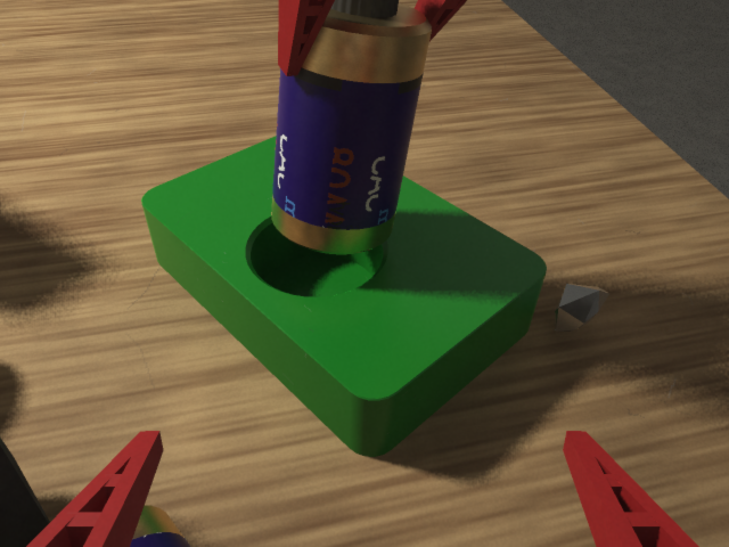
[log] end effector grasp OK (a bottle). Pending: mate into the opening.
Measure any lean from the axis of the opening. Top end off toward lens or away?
away
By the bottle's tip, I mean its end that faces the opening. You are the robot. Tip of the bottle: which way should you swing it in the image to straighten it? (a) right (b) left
a
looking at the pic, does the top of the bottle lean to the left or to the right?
right
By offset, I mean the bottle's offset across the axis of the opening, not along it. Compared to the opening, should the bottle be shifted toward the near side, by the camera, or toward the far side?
Toward the near side, 2 mm.
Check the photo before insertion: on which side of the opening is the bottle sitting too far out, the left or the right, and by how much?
The right, 5 mm
